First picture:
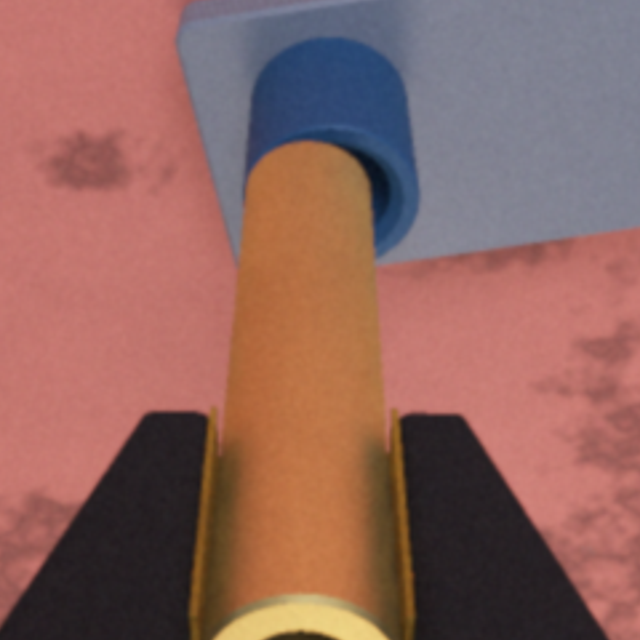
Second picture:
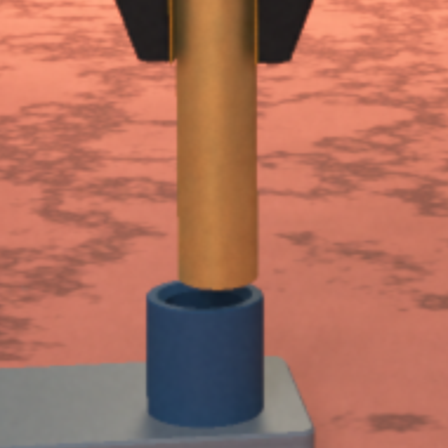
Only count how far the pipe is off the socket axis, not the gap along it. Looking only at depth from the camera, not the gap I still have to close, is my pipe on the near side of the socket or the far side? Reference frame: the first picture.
It's on the near side.
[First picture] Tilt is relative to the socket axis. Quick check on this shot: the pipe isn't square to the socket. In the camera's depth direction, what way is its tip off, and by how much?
Away from the camera, 3°
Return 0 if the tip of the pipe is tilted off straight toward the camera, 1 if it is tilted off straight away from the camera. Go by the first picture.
1
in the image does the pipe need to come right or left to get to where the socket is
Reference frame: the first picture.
right
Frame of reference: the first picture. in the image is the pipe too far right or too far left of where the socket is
too far left
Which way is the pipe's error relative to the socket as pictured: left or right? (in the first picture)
Left
